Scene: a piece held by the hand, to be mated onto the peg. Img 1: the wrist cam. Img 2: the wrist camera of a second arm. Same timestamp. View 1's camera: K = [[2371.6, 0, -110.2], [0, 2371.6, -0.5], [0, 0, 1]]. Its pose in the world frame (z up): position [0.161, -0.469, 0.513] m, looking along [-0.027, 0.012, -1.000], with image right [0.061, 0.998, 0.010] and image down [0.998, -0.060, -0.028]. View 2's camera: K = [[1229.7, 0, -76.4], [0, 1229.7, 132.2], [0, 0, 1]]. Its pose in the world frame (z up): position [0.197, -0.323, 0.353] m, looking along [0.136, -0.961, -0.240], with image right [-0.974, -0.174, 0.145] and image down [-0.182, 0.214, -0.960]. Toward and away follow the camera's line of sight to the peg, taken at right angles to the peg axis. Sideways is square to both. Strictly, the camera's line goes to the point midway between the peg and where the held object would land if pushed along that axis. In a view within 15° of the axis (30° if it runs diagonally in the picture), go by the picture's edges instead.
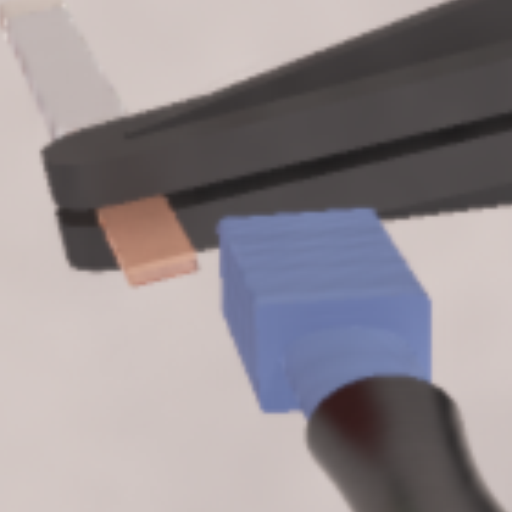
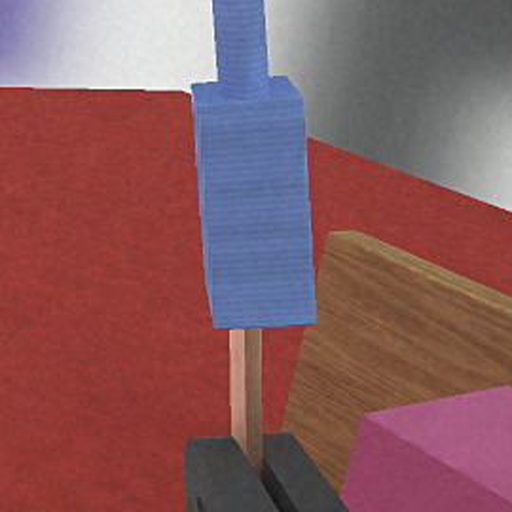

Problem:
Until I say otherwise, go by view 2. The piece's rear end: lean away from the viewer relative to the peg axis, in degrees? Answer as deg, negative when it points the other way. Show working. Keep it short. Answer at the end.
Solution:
If it were straight, the piece would be seen about 69° from end-on
It's seen about 71° from end-on
Its rear end leans 71 - 69 = 2° away from the viewer, so its leading end points toward the viewer
=> 2

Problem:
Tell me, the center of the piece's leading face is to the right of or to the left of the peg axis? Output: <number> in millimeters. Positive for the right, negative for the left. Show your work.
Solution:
Leading end at (258, 304), peg at (244, 276)
Gap along the axis ≈ 1.2 mm
Pushed straight on, it lands at (258, 316)
Its miss has a component of 13.3 px to the right
Scale that way ≈ 10.65 px/mm
Offset = 13.3 / 10.65 = 1.2 mm
=> 1.2

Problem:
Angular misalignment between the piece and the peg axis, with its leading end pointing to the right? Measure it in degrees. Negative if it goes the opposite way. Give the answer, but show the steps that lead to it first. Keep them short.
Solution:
Leading end at (258, 304)
20 mm back along its center line: (243, 91)
If it were straight, that would be at (255, 92)
The difference has a component of 12.0 px to the left
At about 11.58 px/mm, that's 12.0 / 11.58 = 1.0 mm
Its rear end leans asin(1.0 / 20) = 3° that way, so its leading end points to the right
=> 3

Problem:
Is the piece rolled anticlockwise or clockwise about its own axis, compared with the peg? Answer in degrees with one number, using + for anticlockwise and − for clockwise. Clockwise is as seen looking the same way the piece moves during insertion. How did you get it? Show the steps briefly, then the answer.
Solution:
Across its leading end, its midline runs from (209, 306) to (307, 301)
Matched to the peg, that would run from (210, 309) to (305, 299)
So it's rolled about 10° clockwise
=> -10

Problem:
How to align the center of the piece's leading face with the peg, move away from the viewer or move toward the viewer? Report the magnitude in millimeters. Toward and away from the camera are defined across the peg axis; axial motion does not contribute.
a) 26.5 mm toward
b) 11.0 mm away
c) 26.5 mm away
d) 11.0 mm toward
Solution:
b
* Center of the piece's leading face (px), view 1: (297, 262)
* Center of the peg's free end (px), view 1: (163, 271)
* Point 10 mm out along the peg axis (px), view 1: (182, 308)
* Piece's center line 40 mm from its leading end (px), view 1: (402, 467)
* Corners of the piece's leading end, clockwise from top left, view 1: (217, 217), (374, 206), (377, 306), (221, 317)
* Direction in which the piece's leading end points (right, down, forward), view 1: [-0.01, -0.24, 0.97]
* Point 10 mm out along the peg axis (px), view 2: (243, 181)
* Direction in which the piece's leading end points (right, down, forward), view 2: [0.11, 0.98, 0.18]
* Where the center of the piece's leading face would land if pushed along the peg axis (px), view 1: (294, 257)

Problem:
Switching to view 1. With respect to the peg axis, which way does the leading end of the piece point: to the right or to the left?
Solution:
Right

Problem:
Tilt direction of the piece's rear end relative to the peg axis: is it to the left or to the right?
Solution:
Left
